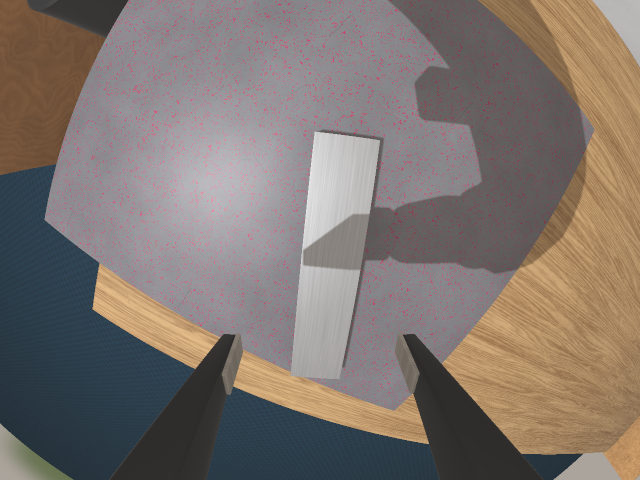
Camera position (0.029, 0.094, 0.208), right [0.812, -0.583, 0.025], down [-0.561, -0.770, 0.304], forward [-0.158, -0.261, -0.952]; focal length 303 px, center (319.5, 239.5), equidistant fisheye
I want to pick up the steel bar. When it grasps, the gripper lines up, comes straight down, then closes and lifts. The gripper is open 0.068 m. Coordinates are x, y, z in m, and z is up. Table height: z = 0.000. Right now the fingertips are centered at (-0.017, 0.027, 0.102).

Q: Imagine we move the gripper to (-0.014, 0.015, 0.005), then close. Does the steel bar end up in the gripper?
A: Yes
